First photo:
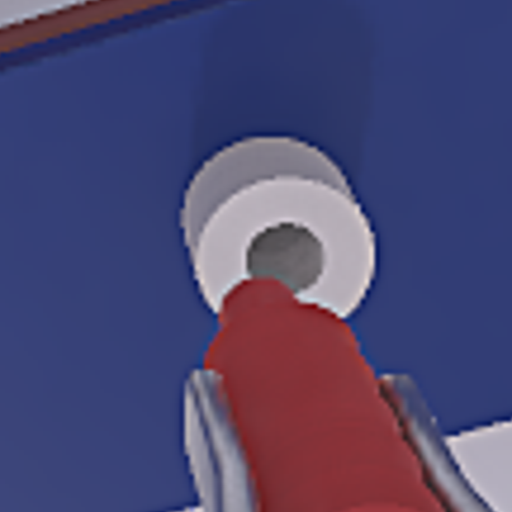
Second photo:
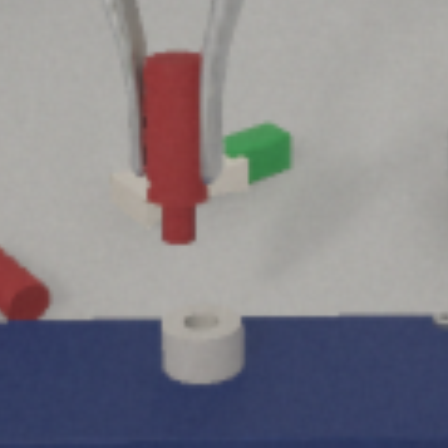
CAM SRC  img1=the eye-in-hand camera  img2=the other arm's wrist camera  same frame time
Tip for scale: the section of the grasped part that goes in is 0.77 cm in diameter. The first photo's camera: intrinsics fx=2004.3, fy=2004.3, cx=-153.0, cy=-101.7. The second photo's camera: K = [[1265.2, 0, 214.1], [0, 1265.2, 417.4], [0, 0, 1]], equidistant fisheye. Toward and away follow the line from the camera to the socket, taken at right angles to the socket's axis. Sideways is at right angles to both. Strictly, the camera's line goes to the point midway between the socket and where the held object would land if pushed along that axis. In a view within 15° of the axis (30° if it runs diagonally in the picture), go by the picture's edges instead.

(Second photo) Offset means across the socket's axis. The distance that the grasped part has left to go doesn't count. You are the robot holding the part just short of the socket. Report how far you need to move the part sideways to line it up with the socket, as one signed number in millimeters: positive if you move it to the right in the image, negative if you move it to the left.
+4 mm

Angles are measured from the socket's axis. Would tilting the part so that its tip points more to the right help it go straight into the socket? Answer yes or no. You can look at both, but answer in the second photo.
yes

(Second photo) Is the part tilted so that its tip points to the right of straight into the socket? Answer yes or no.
no

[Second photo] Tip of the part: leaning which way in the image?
Left

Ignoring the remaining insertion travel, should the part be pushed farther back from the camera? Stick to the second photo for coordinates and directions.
No.
